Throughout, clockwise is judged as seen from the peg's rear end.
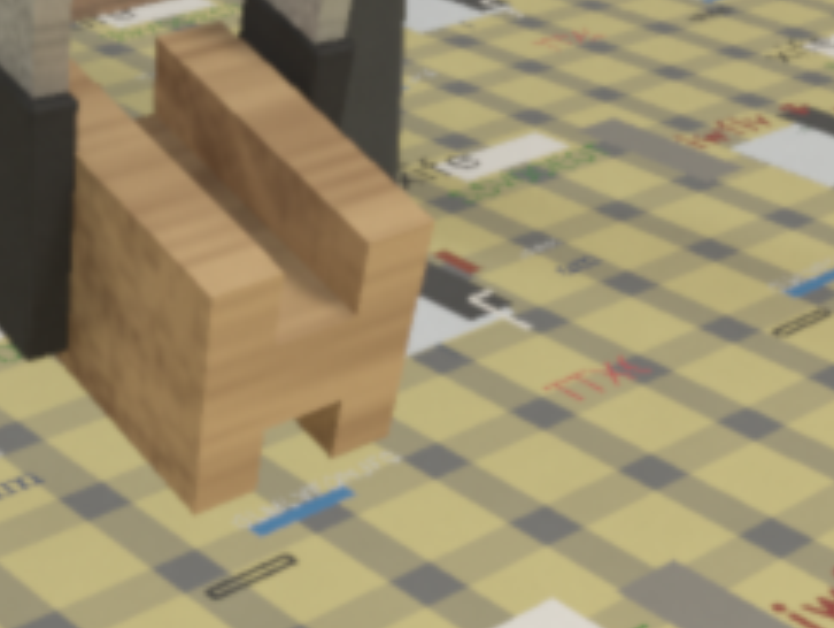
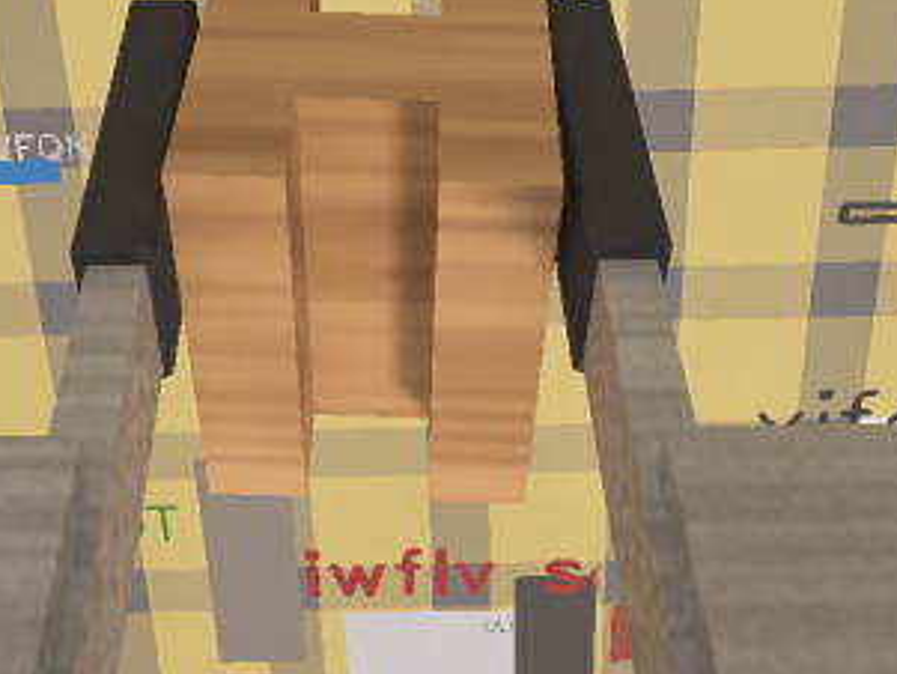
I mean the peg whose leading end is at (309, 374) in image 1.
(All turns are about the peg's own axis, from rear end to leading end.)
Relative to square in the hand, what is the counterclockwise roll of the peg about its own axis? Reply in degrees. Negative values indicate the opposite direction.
-3
